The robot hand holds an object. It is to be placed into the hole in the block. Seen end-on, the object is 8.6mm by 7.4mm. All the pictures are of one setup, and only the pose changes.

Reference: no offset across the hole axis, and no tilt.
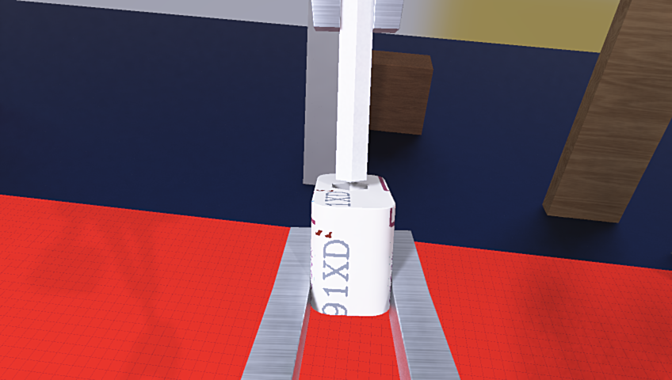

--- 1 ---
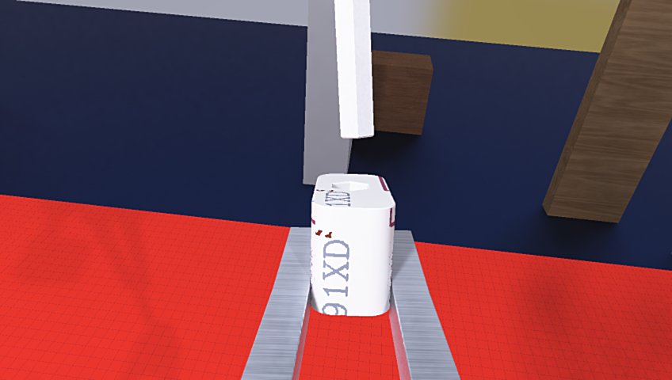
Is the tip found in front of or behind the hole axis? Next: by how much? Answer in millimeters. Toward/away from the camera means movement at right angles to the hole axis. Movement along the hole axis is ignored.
4.4 mm in front
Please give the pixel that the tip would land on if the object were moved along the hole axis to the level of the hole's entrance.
(355, 189)

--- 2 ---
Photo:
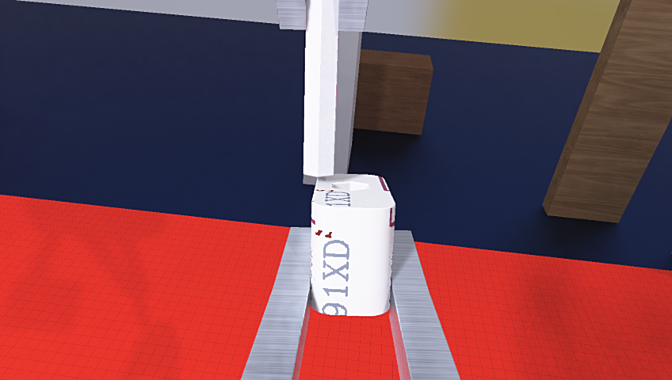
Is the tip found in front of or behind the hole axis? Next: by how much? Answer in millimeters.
3.7 mm behind
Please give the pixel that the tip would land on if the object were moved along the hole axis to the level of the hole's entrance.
(318, 181)

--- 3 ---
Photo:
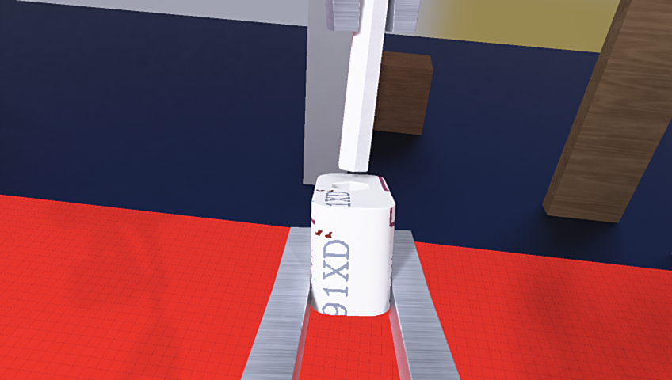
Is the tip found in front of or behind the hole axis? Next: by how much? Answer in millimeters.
9.0 mm behind
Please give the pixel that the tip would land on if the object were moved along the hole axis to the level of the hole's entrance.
(352, 178)

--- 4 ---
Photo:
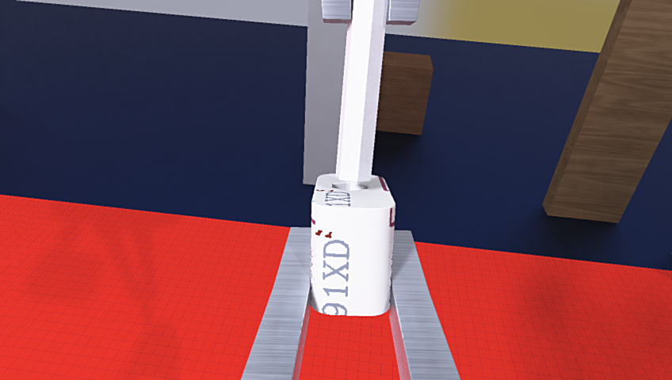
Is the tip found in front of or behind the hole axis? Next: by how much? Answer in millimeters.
5.5 mm in front
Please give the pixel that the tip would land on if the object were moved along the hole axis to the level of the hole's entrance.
(352, 190)

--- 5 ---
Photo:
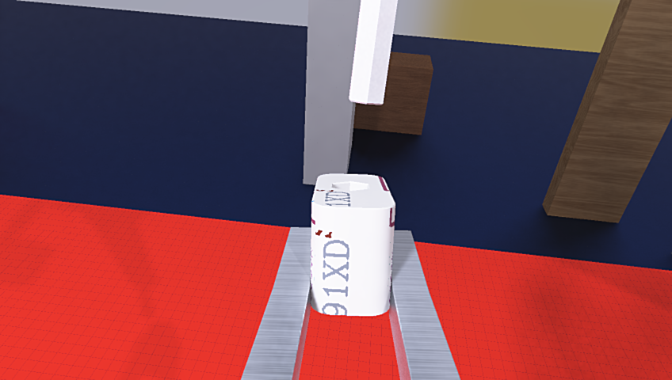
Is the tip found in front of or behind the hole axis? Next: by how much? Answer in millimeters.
6.1 mm in front
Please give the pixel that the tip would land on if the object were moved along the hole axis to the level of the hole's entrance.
(361, 191)

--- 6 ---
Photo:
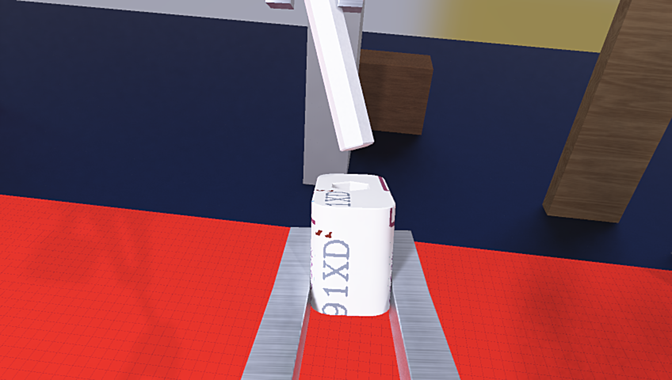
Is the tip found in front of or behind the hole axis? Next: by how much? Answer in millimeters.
0.8 mm in front
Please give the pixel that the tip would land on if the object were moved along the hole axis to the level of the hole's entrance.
(355, 186)

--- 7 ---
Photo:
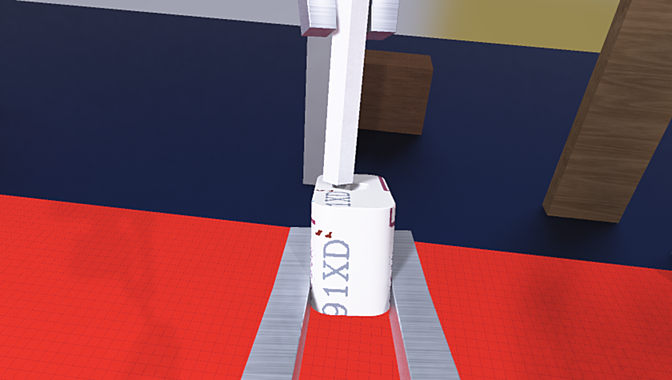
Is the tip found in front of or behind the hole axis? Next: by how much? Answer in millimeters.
2.7 mm behind
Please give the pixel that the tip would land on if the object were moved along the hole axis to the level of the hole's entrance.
(337, 183)
